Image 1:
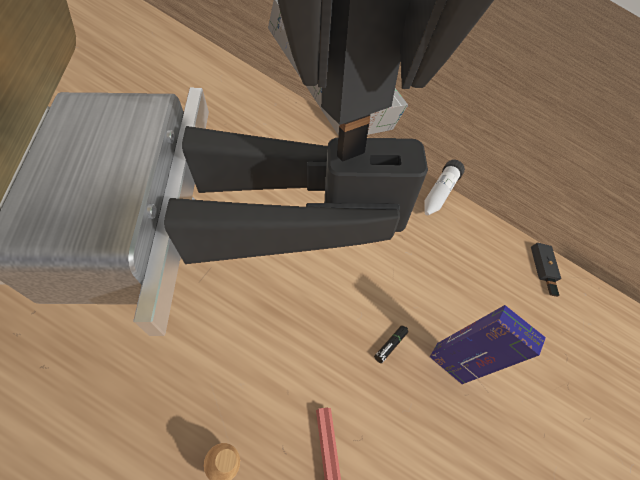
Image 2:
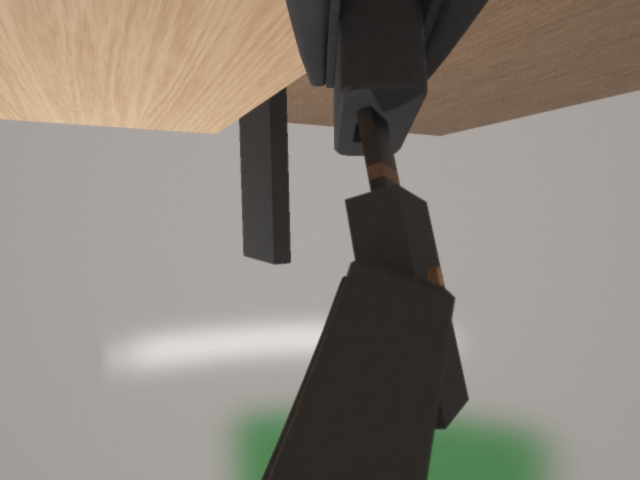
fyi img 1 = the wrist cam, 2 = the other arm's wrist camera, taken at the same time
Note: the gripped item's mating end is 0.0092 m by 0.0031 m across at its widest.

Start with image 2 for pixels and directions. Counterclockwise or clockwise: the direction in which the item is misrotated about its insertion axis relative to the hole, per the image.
counterclockwise

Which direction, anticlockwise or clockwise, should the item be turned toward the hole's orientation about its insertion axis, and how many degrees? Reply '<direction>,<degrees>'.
clockwise,31

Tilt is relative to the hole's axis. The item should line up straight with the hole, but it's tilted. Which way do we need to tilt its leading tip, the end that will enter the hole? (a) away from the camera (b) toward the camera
a

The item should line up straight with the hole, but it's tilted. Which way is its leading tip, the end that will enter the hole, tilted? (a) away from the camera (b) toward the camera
b

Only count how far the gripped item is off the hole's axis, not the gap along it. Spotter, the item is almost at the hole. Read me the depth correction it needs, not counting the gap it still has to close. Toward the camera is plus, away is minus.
-11.6 mm

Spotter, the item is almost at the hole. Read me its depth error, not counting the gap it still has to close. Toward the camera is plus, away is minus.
+11.6 mm

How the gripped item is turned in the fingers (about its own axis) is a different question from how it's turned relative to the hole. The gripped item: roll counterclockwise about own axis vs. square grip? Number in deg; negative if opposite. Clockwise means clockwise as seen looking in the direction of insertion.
31

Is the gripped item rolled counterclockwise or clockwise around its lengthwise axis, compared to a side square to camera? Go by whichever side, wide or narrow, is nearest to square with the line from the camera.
Counterclockwise

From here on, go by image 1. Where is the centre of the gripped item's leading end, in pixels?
(350, 154)

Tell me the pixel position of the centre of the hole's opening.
(385, 160)

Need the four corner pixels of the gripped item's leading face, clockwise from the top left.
(337, 156), (359, 148), (364, 153), (342, 161)

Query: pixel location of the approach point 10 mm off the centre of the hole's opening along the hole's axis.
(390, 138)

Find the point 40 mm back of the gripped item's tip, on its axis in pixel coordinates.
(365, 32)

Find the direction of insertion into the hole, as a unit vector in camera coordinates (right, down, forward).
[-0.02, 0.52, 0.86]

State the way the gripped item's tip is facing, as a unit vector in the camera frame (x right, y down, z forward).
[-0.03, 0.64, 0.77]

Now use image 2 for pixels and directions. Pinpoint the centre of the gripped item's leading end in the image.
(371, 115)

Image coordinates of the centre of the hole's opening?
(363, 133)

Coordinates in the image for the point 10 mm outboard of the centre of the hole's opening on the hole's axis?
(364, 173)

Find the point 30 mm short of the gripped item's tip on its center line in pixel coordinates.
(400, 260)

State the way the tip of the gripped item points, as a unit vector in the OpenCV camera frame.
[-0.15, -0.97, 0.21]

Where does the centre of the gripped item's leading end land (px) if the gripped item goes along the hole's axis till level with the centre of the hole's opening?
(371, 107)

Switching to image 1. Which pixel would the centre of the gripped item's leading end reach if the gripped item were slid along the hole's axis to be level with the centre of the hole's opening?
(350, 158)

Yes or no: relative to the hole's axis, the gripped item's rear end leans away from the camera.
Yes
